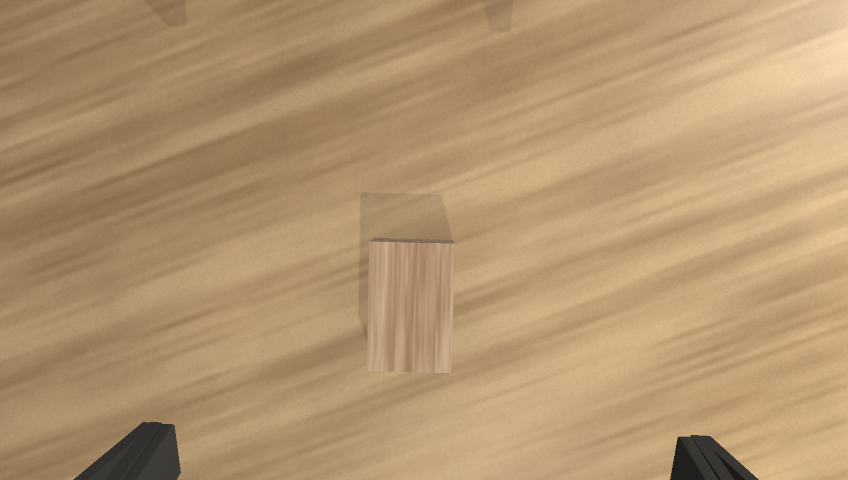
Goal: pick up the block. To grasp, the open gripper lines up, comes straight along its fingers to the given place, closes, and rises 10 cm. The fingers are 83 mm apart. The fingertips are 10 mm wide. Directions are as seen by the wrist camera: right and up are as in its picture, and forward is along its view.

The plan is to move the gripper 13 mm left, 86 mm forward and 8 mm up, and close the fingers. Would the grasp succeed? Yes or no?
No

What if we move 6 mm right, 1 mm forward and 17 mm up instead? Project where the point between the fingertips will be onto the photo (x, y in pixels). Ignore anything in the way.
[459, 351]

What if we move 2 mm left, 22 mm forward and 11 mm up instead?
[416, 361]

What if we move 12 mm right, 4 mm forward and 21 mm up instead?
[496, 325]

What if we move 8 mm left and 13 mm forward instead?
[381, 429]

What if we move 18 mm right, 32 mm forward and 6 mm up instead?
[507, 376]
